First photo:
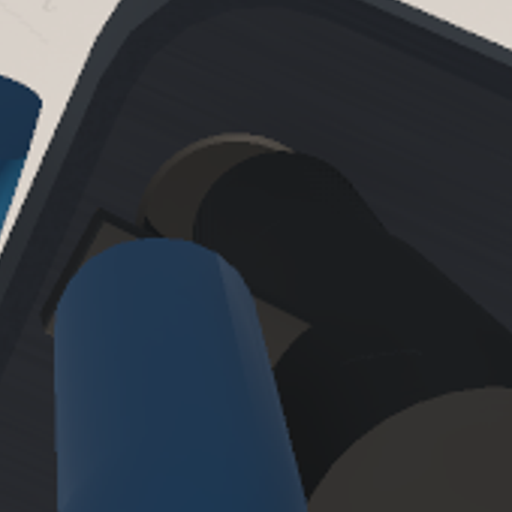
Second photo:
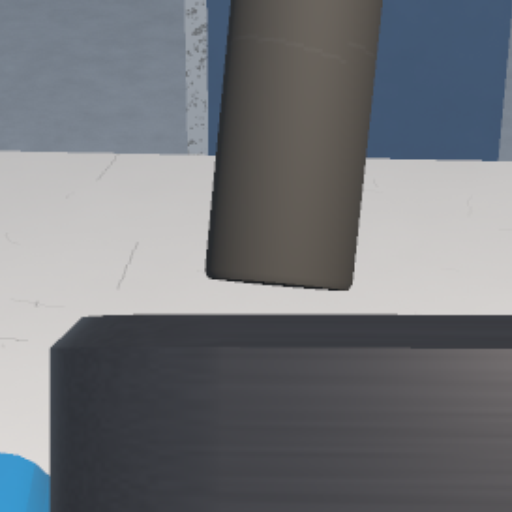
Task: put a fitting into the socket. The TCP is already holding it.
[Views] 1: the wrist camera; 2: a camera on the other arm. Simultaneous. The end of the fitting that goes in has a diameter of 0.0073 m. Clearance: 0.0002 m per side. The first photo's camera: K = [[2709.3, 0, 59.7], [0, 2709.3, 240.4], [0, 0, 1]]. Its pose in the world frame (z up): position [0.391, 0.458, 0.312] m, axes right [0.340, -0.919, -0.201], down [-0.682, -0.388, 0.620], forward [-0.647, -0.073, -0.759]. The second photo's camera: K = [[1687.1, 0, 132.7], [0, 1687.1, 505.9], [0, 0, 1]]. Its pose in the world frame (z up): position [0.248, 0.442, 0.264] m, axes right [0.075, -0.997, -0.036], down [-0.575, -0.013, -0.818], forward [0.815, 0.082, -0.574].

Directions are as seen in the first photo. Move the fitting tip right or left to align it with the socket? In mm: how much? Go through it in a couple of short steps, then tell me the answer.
Tip at [279, 235], socket at [235, 233]
Gap along the axis ≈ 2.1 mm
Pushed straight in, it lands at [275, 226]
Its miss has a component of 39.7 px right
Scale that way ≈ 23.85 px/mm
Offset = 39.7 / 23.85 = 1.7 mm
Final answer: 1.7 mm left
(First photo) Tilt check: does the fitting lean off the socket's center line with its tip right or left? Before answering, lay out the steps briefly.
Tip at [279, 235]
30 mm back along its center line: [424, 476]
If it were straight, that would be at [356, 420]
The difference has a component of 69.3 px right
At about 32.95 px/mm, that's 69.3 / 32.95 = 2.1 mm
Its back end leans asin(2.1 / 30) = 4° that way, so its tip points left
Final answer: left
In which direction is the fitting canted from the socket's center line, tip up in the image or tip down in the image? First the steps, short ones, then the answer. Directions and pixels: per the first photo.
Tip at [279, 235]
30 mm back along its center line: [424, 476]
If it were straight, that would be at [356, 420]
The difference has a component of 56.8 px down in the image
At about 31.89 px/mm, that's 56.8 / 31.89 = 1.8 mm
Its back end leans asin(1.8 / 30) = 3° that way, so its tip points up in the image
Final answer: up
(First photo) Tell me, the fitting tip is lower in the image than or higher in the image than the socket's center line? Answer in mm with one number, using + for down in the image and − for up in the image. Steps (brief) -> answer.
Tip at [279, 235], socket at [235, 233]
Gap along the axis ≈ 2.1 mm
Pushed straight in, it lands at [275, 226]
Its miss has a component of 6.8 px up in the image
Scale that way ≈ 23.44 px/mm
Offset = 6.8 / 23.44 = 0.3 mm
Final answer: -0.3
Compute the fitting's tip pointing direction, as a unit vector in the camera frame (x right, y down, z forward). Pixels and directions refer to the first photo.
[-0.07, -0.25, 0.97]
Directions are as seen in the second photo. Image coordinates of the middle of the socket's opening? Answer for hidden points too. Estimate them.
[248, 327]
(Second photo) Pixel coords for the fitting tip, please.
[277, 284]
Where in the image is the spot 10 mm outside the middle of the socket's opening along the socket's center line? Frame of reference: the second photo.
[250, 120]
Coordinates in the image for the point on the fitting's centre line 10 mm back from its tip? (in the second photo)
[298, 78]
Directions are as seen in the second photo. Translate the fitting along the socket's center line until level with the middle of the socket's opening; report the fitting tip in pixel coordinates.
[277, 328]
